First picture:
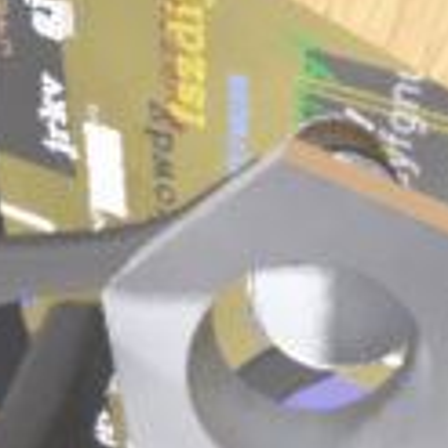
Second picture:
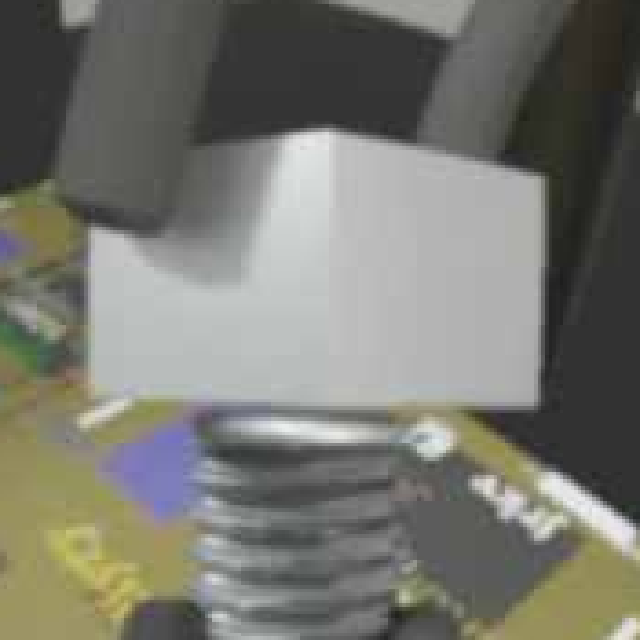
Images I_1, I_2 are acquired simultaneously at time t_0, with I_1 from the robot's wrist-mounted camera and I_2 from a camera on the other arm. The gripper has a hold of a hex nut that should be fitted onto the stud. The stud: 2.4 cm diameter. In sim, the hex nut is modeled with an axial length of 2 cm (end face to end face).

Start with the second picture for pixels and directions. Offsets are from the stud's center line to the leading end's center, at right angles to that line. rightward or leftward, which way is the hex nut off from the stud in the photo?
rightward
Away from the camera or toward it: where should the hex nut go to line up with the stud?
Away from it
